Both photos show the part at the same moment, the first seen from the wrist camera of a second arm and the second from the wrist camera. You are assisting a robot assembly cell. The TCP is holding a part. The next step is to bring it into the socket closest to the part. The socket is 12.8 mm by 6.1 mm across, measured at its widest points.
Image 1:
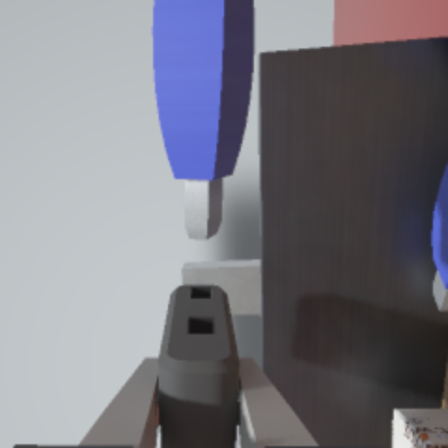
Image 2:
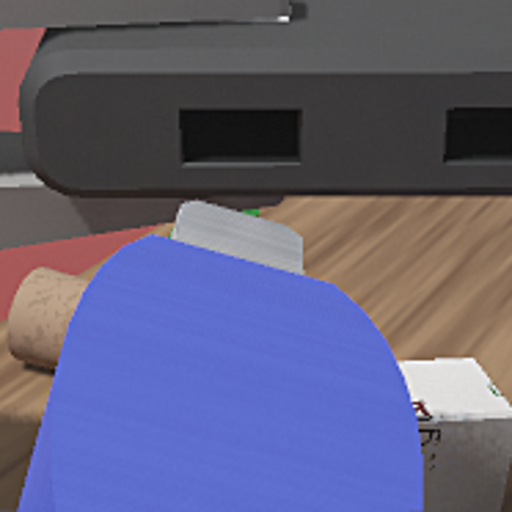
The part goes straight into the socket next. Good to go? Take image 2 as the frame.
No. Twist the part 18° counterclockwise, as seen from its tail end. Then guide it straight in.
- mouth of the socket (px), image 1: [201, 324]
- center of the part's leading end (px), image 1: [203, 236]
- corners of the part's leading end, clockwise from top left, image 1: [189, 239], [201, 232], [217, 233], [206, 240]
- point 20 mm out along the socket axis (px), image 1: [201, 243]
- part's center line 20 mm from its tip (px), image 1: [205, 141]
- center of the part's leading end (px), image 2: [235, 230]
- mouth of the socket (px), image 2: [241, 137]
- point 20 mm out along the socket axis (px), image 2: [236, 219]
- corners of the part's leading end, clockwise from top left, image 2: [196, 199], [286, 225], [274, 259], [185, 234]
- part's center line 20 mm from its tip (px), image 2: [227, 342]
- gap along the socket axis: 21.6 mm
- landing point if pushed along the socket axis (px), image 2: [240, 141]
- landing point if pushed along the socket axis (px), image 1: [203, 325]
